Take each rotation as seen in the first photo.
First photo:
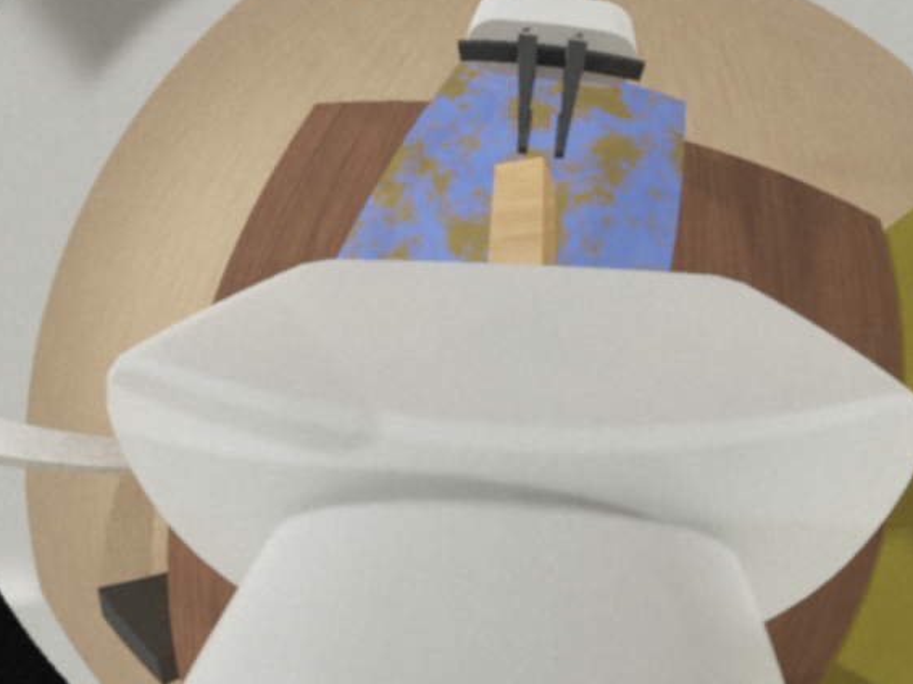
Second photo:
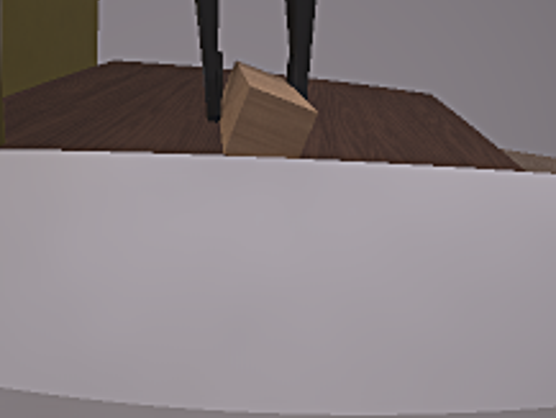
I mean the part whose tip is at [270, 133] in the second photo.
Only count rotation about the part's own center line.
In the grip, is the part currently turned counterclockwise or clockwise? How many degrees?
Counterclockwise, 18.2 degrees
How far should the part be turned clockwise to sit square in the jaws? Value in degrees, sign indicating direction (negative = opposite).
18.2
